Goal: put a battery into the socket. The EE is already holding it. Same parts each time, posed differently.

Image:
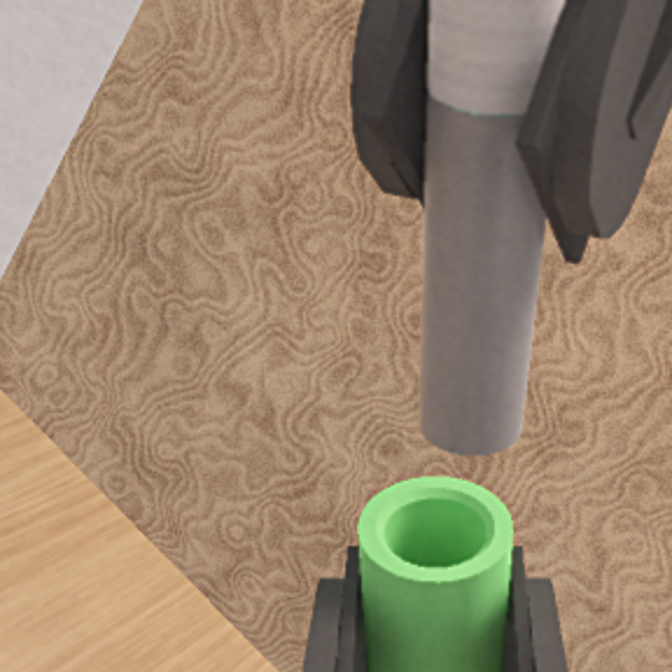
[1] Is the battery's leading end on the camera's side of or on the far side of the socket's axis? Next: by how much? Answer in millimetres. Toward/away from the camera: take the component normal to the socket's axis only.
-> Camera's side, 2 mm
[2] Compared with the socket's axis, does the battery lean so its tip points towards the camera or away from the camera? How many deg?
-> Away, 0.2°
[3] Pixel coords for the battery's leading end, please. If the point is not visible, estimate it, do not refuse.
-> (470, 426)

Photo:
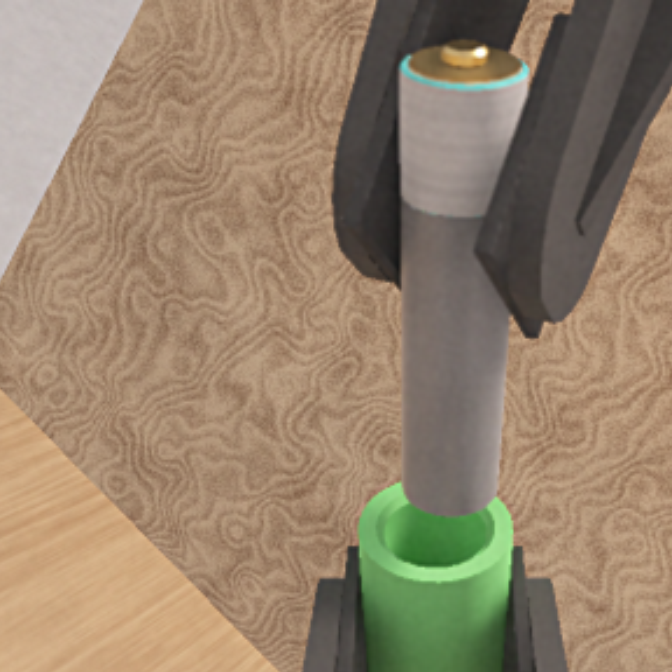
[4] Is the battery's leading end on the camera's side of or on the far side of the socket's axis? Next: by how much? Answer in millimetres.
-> Far side, 1 mm
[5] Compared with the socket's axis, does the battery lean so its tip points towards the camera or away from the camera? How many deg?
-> Towards, 2.6°
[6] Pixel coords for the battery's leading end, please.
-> (449, 488)

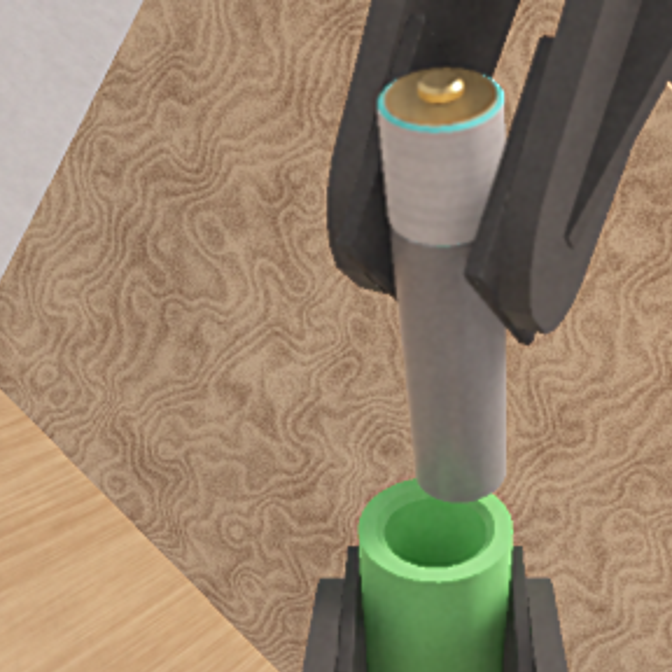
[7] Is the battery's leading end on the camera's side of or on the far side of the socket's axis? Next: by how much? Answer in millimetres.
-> Far side, 6 mm
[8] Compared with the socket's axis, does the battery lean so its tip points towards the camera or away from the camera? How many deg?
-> Away, 5.7°
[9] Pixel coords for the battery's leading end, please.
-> (460, 471)

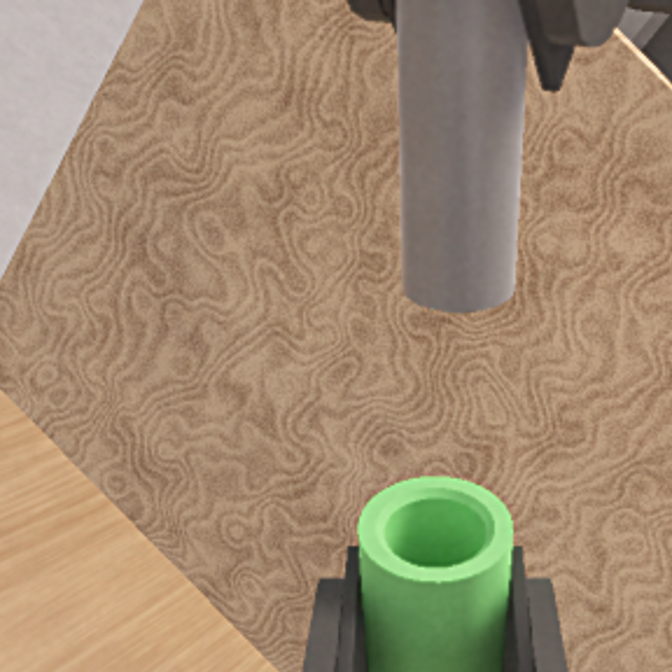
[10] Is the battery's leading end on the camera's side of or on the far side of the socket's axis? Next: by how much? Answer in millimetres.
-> Far side, 1 mm
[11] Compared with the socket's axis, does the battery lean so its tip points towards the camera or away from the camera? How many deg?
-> Towards, 5.0°
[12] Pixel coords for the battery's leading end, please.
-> (458, 290)

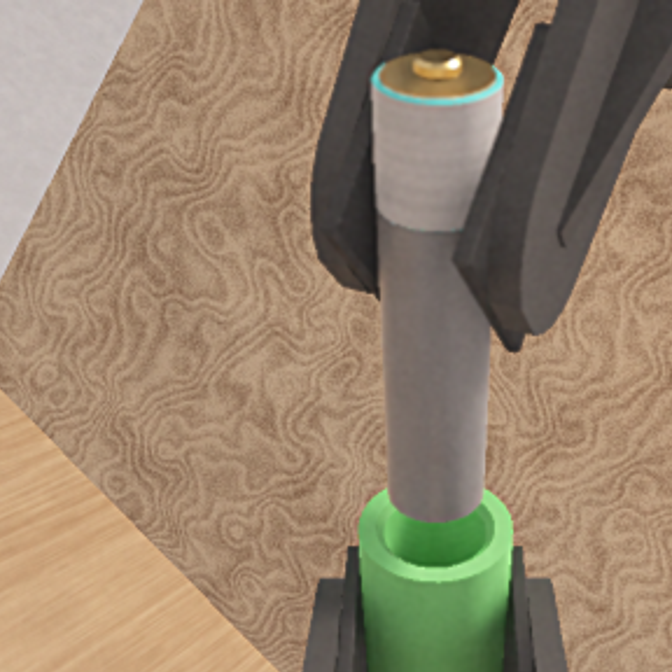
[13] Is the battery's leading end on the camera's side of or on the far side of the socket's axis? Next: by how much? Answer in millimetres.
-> 0 mm
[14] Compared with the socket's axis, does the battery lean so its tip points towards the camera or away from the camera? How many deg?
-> 0.0°
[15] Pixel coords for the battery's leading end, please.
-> (435, 493)

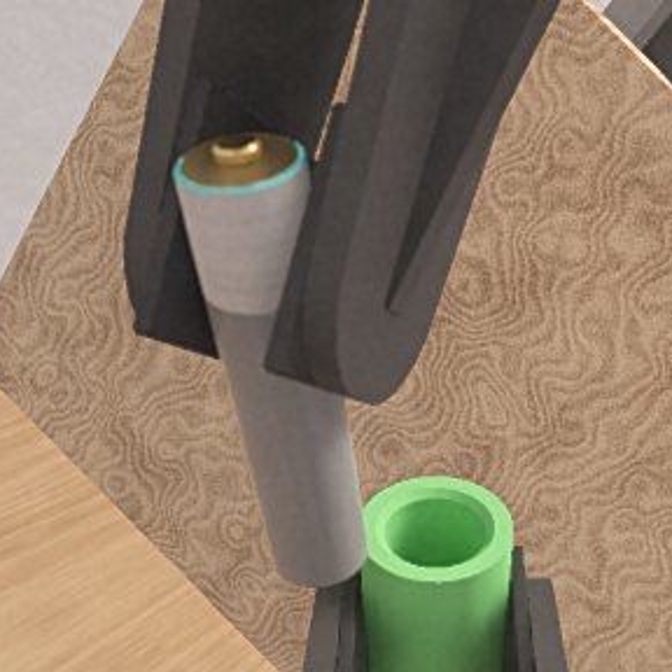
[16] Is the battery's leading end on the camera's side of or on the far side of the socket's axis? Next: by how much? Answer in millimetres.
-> Camera's side, 4 mm
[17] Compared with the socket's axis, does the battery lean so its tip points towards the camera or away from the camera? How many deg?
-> Away, 0.2°
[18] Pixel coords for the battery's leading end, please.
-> (320, 554)

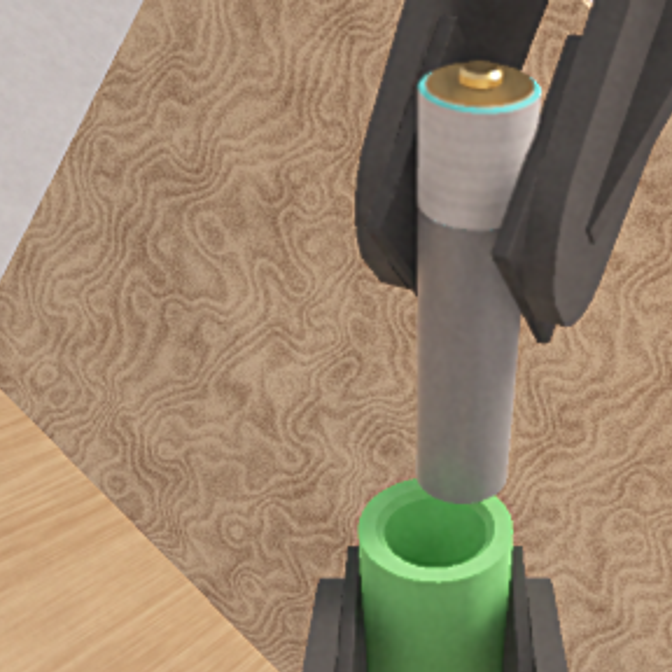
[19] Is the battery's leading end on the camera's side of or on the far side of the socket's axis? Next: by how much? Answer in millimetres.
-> Far side, 6 mm
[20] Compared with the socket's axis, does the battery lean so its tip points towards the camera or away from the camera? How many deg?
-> Away, 0.4°
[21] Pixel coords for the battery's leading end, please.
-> (461, 476)

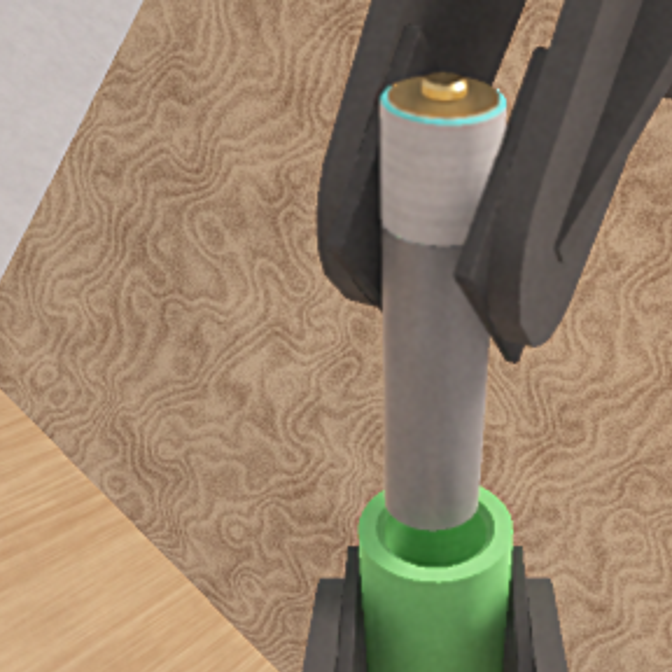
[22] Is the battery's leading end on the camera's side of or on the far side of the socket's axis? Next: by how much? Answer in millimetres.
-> Far side, 1 mm
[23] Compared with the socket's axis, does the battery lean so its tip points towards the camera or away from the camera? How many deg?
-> Towards, 1.3°
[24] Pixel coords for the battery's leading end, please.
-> (431, 501)
